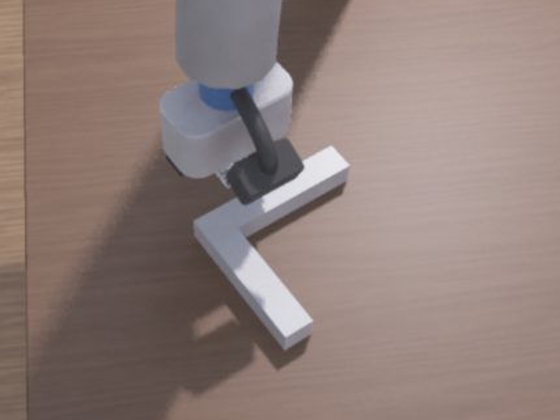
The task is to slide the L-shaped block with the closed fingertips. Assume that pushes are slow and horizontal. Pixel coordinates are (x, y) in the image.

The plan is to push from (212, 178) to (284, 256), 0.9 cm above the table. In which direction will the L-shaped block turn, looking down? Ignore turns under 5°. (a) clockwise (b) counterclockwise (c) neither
c
